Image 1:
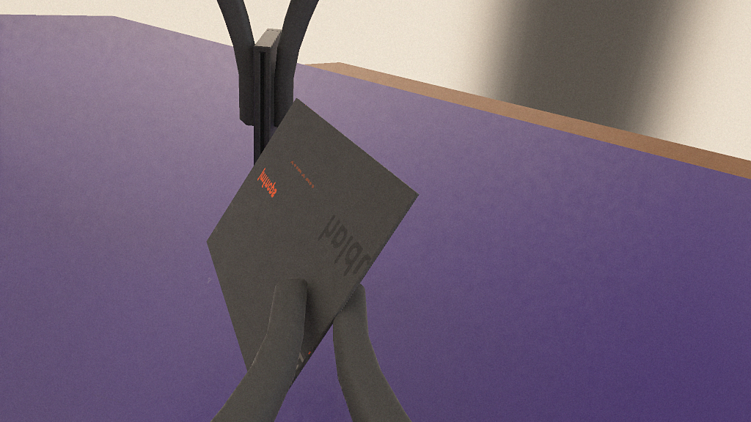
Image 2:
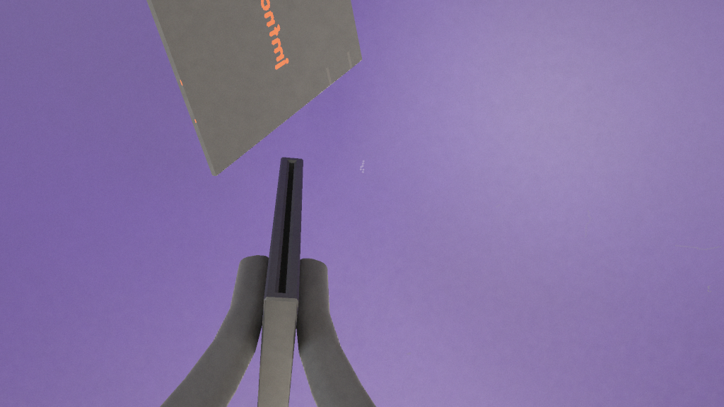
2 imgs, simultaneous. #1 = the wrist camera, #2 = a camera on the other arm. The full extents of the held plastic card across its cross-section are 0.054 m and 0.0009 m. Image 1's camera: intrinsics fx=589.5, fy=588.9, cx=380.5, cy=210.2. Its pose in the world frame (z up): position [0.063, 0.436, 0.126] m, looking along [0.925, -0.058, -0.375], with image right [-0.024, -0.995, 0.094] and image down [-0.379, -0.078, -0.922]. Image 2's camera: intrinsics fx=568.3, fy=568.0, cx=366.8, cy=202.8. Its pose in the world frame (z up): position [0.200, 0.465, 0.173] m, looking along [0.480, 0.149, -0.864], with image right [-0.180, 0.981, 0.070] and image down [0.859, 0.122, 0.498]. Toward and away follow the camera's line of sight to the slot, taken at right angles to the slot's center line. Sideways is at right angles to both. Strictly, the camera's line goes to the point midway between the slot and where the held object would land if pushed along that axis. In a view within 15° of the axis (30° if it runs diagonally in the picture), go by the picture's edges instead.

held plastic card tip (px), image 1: (251, 171)
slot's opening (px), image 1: (261, 134)
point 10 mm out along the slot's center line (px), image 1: (258, 143)
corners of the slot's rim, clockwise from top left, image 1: (260, 56), (264, 57), (263, 203), (260, 203)
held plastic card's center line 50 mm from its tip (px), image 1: (291, 235)
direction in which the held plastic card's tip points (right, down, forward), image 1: [-0.38, -0.37, 0.85]
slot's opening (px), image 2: (288, 212)
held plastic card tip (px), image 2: (300, 108)
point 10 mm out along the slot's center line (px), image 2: (291, 168)
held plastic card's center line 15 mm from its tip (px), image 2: (280, 34)
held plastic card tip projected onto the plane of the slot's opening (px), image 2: (292, 200)
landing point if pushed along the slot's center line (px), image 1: (259, 149)
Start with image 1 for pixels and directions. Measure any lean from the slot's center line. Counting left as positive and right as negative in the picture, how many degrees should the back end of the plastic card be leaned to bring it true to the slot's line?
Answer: 16°
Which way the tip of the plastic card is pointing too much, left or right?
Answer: It points too much to the left.
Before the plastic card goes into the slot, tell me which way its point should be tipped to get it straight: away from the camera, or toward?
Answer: Toward
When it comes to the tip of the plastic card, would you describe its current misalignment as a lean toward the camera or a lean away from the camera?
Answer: Away
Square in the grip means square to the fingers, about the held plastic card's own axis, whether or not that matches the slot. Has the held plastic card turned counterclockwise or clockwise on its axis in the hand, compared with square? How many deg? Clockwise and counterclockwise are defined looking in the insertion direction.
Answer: clockwise, 31°
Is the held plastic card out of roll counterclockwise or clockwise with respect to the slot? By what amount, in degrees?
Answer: clockwise, 32°
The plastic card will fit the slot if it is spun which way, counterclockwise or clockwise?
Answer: counterclockwise
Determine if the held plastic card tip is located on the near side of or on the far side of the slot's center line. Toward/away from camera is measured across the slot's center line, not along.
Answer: far side
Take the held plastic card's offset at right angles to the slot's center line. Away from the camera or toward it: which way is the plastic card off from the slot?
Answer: away
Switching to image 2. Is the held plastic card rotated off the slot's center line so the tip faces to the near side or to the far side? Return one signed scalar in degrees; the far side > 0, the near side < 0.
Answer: +3
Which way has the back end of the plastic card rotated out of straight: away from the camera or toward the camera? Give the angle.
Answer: Toward the camera, 3°
